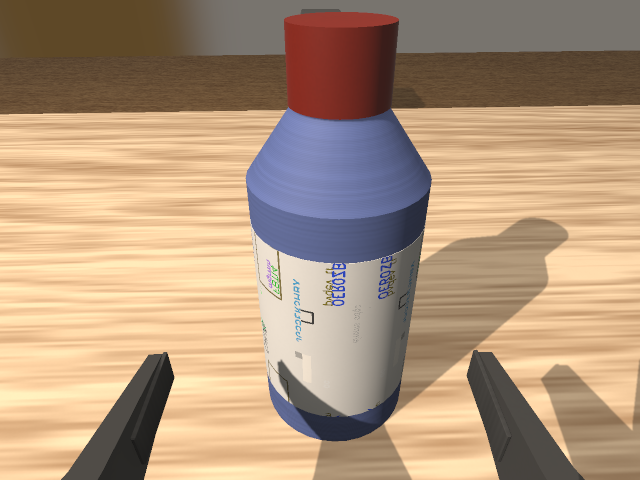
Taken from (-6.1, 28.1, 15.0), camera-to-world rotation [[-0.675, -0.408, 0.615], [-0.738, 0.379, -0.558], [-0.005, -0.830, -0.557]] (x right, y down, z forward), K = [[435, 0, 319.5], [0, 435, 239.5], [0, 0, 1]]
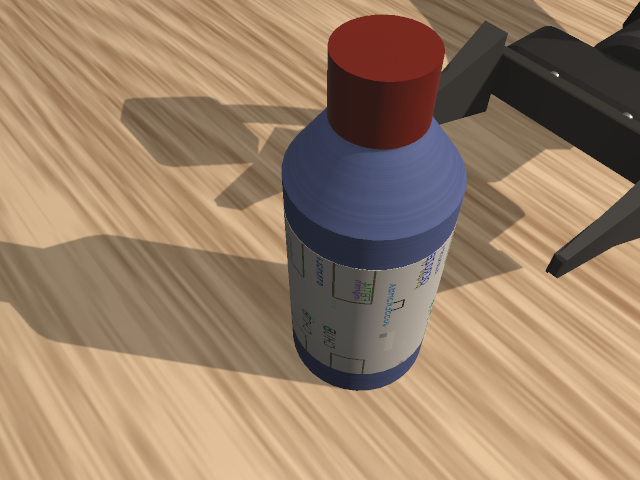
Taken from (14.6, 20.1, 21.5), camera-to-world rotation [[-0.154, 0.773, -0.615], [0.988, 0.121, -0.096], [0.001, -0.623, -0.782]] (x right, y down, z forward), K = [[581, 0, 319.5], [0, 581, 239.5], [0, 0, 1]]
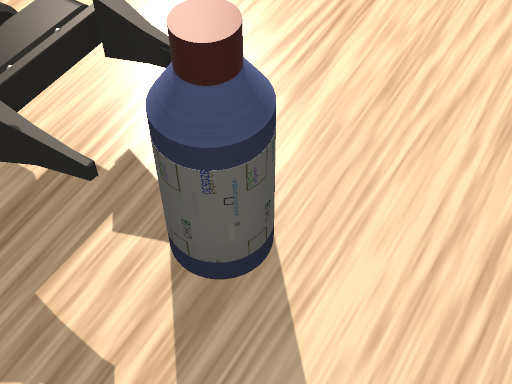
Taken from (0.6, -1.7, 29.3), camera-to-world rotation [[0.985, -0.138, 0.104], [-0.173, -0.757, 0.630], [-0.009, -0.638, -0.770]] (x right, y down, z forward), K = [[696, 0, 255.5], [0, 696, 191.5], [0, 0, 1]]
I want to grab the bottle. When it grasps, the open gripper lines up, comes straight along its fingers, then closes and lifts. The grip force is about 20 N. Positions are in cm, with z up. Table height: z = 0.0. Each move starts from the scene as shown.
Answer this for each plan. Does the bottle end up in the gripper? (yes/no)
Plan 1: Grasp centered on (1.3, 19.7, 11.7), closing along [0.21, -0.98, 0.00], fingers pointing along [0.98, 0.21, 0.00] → no
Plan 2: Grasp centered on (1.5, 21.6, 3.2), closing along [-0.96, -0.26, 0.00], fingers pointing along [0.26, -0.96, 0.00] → no
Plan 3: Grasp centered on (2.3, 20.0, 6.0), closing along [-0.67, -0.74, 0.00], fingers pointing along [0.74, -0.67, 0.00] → yes
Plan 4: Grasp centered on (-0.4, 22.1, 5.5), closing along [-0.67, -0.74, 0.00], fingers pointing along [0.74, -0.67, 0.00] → no
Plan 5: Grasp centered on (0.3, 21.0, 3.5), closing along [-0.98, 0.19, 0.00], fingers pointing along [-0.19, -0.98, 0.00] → no
